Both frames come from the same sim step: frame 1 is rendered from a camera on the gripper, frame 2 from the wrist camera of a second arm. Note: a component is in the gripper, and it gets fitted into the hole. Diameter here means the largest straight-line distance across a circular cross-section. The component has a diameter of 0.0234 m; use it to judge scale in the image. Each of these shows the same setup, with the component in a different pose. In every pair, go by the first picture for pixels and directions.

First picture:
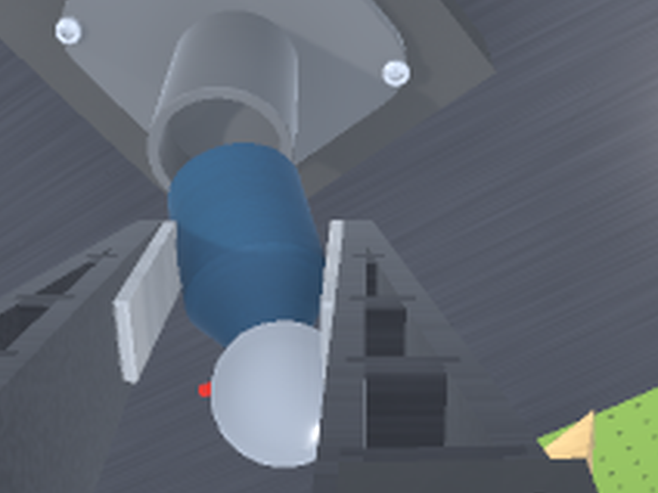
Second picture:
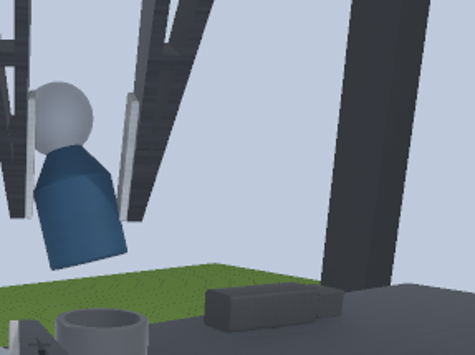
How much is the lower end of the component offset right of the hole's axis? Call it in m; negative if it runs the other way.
0.0036

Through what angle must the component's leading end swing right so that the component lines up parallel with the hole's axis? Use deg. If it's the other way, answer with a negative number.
15

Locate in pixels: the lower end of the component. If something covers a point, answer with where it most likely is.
(234, 192)

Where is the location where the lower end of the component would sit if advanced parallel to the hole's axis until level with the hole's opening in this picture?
(241, 140)

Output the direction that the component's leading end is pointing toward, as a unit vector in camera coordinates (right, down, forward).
[-0.26, -0.72, 0.64]

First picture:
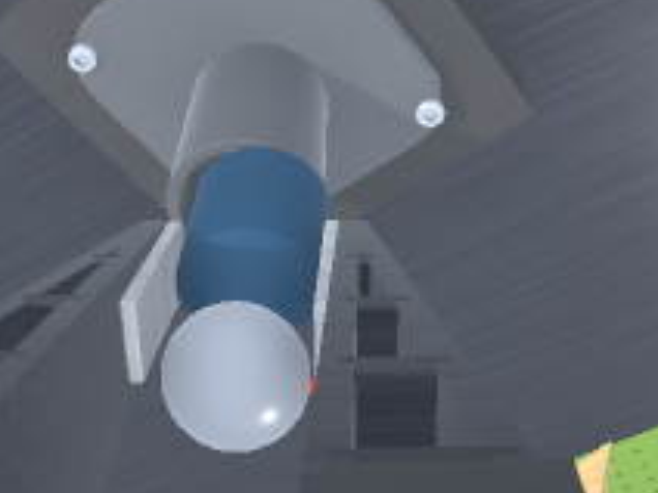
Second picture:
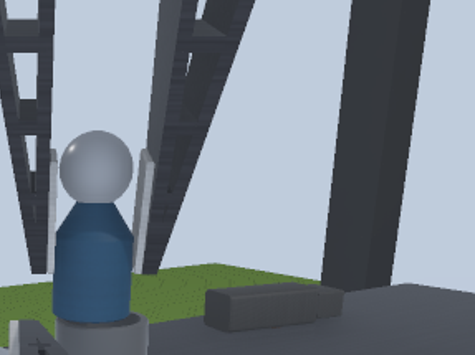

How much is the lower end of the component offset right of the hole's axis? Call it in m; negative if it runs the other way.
0.0032

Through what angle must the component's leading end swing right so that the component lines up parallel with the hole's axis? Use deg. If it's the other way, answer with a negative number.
-1

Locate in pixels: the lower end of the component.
(263, 202)

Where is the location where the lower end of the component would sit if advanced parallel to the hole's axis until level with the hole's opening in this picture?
(263, 195)

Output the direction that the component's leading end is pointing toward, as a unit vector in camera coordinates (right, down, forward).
[0.00, -0.61, 0.79]

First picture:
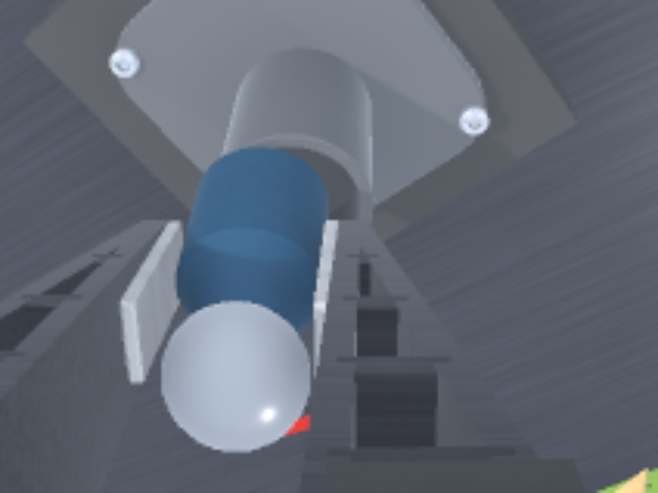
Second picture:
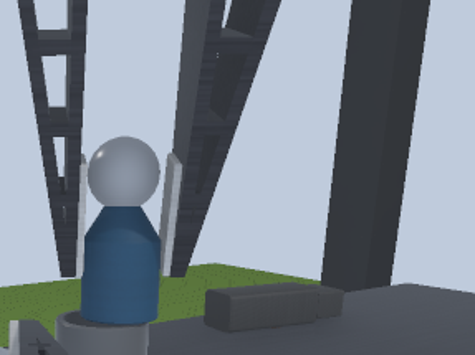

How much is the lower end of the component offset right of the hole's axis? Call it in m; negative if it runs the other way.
-0.0052

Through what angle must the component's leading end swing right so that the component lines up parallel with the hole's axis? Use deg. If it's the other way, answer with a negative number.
0

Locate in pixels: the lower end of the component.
(263, 202)

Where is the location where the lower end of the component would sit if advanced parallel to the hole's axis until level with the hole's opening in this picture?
(263, 201)

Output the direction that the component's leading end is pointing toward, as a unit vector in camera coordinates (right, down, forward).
[0.00, -0.61, 0.79]

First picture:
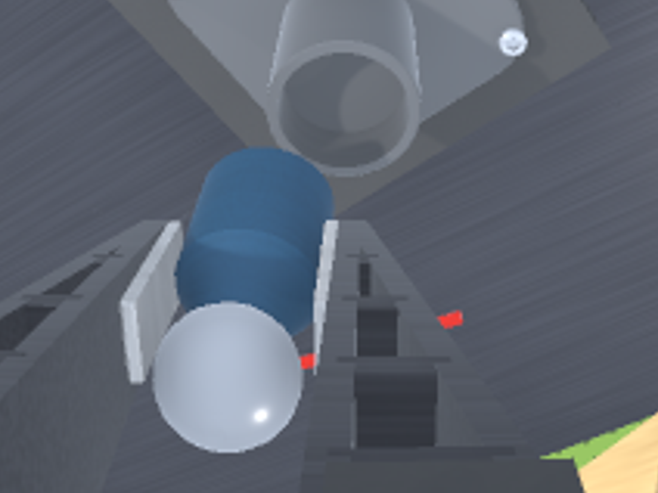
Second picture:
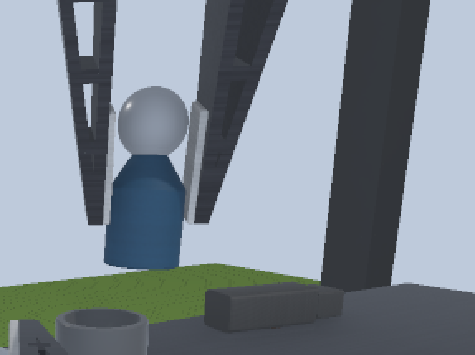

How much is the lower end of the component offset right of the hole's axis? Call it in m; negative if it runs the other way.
-0.0116

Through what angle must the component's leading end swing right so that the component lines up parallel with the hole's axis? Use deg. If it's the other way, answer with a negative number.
-3

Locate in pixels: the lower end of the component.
(268, 202)

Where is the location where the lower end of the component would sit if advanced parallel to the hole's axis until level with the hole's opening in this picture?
(275, 157)

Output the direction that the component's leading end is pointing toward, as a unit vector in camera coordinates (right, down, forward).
[0.05, -0.62, 0.79]
